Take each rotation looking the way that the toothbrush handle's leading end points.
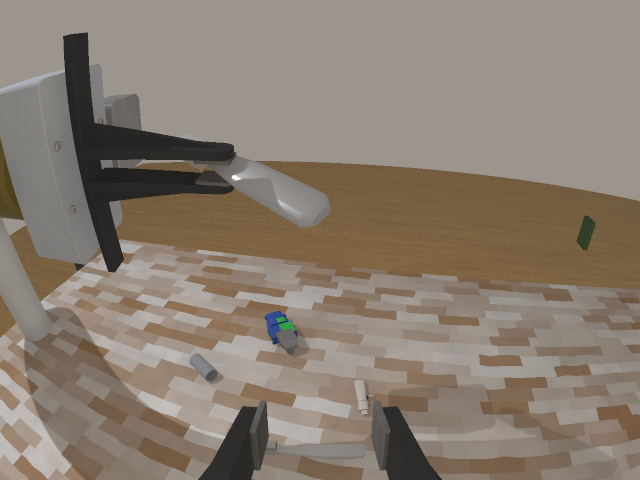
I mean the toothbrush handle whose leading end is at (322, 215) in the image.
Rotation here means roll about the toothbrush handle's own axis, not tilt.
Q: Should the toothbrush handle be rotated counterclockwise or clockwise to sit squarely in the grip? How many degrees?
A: 24 degrees counterclockwise
